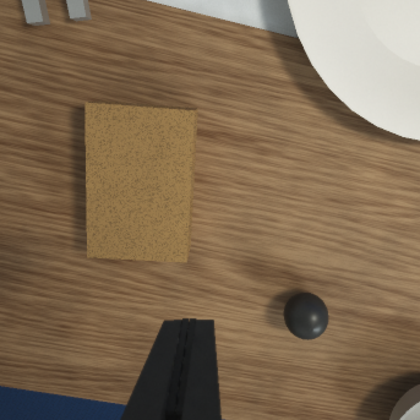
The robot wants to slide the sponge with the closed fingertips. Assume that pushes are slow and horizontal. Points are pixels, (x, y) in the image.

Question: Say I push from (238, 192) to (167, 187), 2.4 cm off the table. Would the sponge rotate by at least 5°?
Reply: No.
